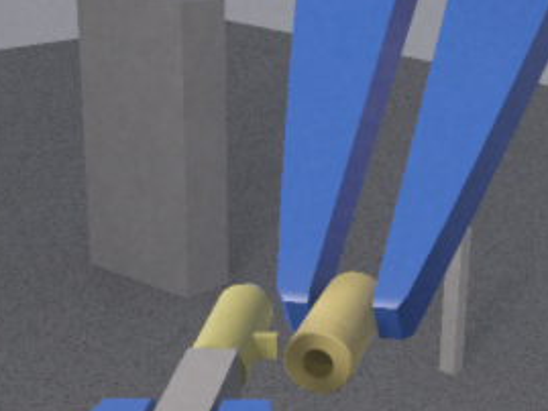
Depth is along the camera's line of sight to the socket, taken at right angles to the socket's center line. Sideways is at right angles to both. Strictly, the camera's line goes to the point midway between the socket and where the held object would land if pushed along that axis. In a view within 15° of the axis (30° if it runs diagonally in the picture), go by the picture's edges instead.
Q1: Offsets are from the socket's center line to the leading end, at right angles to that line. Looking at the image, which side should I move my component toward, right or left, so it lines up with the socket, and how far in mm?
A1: Right, 14.2 mm

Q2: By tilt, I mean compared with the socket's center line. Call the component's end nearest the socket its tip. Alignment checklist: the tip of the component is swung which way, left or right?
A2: left

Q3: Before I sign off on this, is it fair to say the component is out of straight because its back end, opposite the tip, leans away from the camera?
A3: No

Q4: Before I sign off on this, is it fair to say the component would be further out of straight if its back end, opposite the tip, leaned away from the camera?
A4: No

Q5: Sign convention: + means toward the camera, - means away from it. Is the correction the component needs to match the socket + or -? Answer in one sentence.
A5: The correction is -.

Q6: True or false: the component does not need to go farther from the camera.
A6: False

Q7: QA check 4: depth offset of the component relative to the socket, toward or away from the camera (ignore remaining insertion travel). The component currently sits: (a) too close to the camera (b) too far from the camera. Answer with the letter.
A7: a
